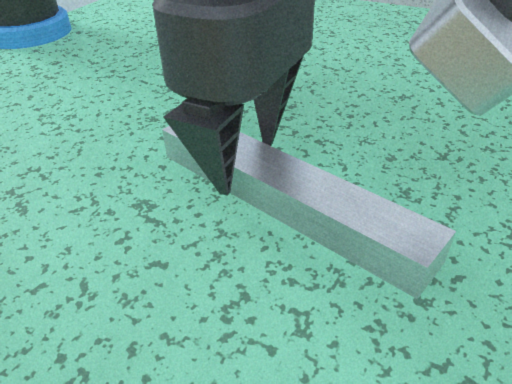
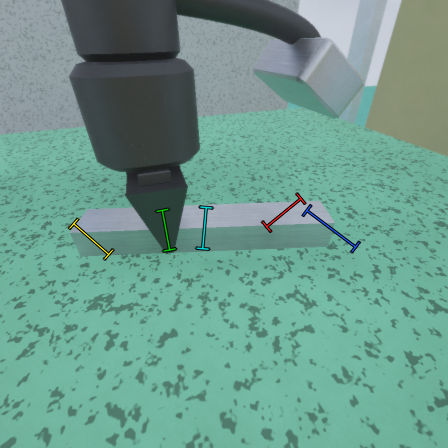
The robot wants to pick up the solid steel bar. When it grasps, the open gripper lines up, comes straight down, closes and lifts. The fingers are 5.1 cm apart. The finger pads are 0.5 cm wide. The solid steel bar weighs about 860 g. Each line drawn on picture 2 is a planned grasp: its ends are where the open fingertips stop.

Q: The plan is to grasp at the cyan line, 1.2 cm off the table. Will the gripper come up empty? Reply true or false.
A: false
